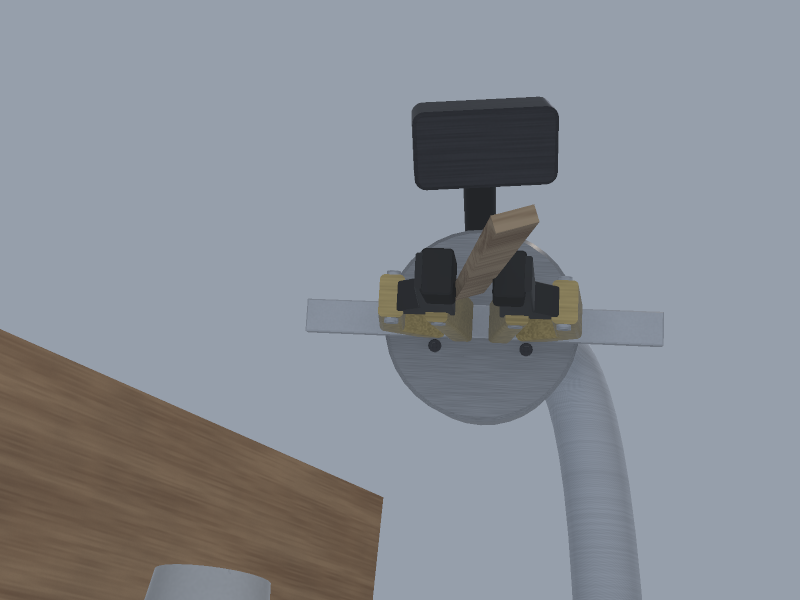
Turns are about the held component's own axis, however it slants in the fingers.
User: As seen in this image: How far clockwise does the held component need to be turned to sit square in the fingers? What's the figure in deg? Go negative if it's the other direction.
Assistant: 19
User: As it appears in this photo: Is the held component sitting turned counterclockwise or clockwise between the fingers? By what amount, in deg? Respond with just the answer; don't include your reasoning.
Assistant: Counterclockwise, 19 degrees
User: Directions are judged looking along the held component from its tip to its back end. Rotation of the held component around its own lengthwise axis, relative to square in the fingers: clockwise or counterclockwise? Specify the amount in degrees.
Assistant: Counterclockwise, 19 degrees
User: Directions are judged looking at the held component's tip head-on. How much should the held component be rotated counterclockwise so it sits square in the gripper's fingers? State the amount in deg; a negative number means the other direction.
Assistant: -19
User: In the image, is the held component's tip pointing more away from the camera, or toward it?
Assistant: Toward
